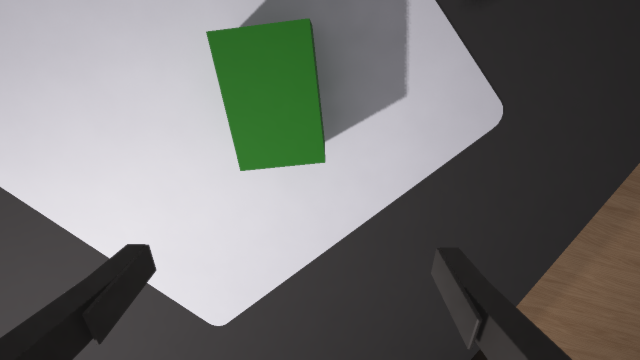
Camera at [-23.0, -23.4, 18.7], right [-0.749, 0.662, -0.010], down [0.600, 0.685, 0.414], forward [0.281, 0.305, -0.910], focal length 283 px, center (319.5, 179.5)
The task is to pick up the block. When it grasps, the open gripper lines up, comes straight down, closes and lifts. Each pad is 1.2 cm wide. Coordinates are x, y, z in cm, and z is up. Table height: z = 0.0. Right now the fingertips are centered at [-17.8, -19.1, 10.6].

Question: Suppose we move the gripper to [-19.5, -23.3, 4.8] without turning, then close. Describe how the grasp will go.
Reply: The fingers miss it, and close on air.

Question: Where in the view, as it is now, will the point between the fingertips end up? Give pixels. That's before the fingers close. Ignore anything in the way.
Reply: [268, 106]

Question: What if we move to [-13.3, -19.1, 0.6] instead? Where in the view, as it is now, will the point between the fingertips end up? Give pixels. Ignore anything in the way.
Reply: [261, 198]

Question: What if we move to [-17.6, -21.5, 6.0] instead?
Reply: [263, 166]

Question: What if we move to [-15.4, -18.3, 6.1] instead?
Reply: [277, 233]

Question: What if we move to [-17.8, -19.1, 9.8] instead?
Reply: [295, 243]

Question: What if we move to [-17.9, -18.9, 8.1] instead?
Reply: [303, 221]

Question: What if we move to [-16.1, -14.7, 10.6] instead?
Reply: [336, 342]

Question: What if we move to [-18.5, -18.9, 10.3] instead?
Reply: [310, 244]
